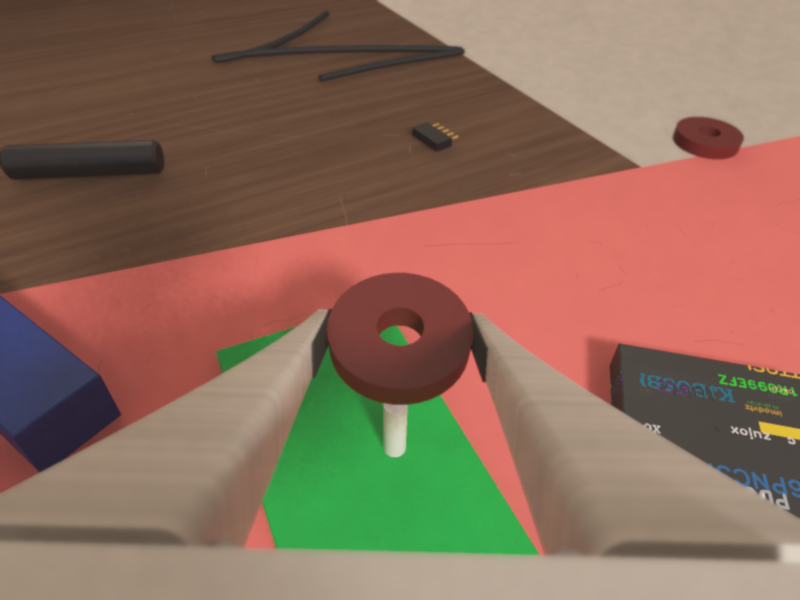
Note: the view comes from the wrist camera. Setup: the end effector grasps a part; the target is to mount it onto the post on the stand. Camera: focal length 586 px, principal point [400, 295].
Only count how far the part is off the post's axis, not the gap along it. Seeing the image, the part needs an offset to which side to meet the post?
The left

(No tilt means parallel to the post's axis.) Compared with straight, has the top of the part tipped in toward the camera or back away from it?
It has tipped 6 degrees in toward the camera.

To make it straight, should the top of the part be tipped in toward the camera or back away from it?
It should be tipped 6 degrees back away from the camera.

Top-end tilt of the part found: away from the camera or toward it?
The top end is tilted 6° toward the camera.
